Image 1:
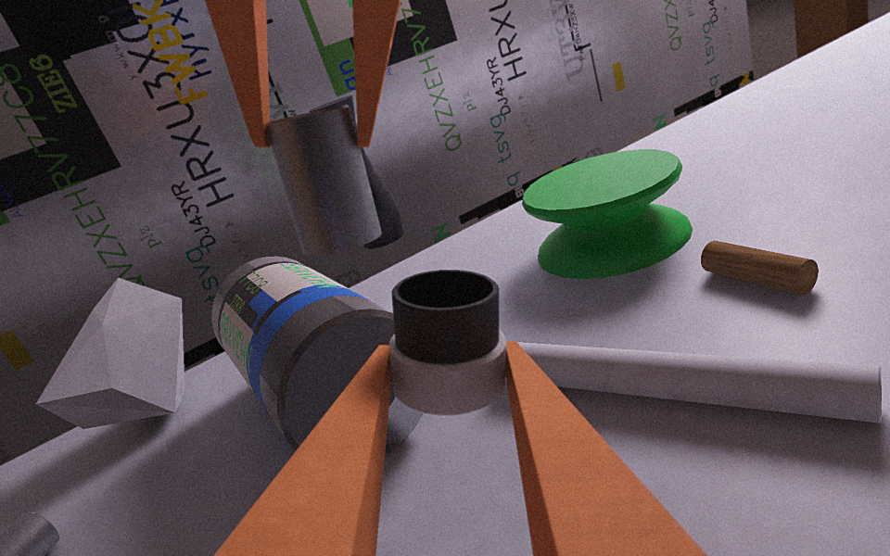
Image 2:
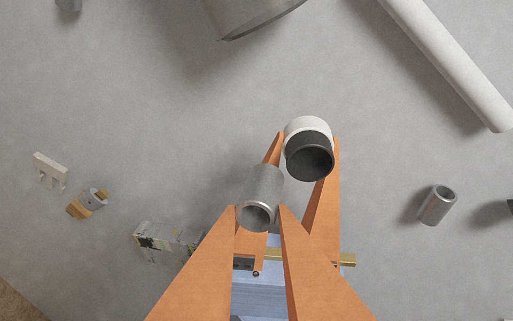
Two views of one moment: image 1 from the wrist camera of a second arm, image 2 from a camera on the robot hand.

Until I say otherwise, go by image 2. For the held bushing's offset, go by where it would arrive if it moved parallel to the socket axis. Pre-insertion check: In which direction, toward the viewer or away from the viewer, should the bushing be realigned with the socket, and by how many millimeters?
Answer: Away from the viewer, 2.8 mm
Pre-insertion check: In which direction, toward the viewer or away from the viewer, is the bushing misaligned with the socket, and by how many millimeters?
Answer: Toward the viewer, 2.8 mm
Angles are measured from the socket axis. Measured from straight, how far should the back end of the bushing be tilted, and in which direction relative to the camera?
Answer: 6.0°, away from the camera
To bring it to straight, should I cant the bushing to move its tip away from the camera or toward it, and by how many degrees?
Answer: Tip toward the camera, 6.0°
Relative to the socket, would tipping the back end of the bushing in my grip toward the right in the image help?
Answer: Yes
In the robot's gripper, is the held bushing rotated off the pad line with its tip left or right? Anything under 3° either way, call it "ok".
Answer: Right
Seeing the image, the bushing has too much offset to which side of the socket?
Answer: The left
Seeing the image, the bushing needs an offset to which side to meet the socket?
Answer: The right
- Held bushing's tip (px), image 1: [342, 242]
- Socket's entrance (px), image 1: [445, 288]
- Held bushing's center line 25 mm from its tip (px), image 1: [309, 122]
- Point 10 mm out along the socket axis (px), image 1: [443, 245]
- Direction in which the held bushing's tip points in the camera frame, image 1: [0.21, 0.93, 0.30]
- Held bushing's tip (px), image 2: [266, 178]
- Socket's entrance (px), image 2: [310, 164]
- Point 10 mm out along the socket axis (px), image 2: [312, 177]
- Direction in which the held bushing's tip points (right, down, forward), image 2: [0.20, -0.53, 0.82]
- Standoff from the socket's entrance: 12.0 mm
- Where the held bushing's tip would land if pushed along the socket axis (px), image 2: [266, 162]
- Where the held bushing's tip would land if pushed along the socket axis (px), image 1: [348, 294]
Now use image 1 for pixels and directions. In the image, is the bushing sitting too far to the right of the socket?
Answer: No
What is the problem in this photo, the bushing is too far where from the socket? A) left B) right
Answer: A
